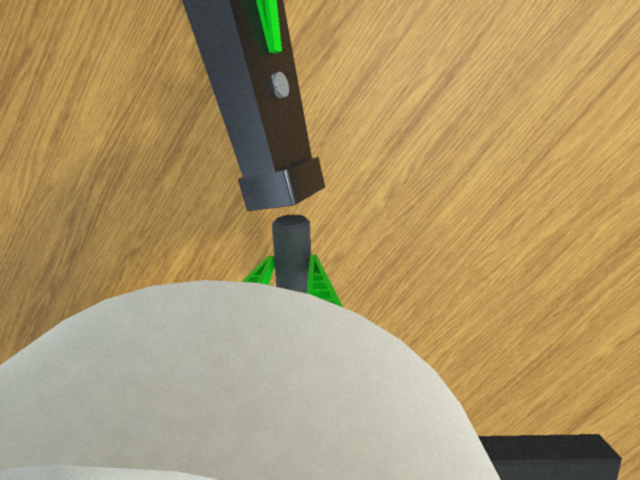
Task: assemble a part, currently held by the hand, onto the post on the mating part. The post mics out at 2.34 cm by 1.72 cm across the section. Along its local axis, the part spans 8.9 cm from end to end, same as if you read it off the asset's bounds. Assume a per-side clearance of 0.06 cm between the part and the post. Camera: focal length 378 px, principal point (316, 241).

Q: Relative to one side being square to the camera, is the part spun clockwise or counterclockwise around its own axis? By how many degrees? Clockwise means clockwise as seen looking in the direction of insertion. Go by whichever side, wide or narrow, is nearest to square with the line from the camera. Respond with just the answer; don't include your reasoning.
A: Clockwise, 33.0 degrees
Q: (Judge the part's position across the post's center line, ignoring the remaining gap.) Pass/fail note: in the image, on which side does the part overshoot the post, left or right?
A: Left
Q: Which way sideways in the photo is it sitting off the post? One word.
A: left
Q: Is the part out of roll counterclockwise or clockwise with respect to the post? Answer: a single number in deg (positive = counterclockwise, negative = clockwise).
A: -25.6
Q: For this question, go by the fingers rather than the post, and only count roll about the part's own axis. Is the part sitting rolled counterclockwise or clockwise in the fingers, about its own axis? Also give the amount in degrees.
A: 0.0 degrees
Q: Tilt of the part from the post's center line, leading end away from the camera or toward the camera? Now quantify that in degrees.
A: Toward, 1.3 degrees
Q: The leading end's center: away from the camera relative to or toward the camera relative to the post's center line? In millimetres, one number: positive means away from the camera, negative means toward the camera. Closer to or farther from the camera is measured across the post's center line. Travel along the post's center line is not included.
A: 13.1
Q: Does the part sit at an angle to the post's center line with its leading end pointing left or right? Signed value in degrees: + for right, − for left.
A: 11.1
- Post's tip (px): (290, 219)
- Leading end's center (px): (287, 198)
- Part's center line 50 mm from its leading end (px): (259, 89)
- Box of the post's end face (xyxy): [274, 214, 306, 225]
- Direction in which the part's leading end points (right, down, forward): [0.23, 0.93, 0.29]
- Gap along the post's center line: 6.9 mm
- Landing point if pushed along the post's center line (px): (288, 213)
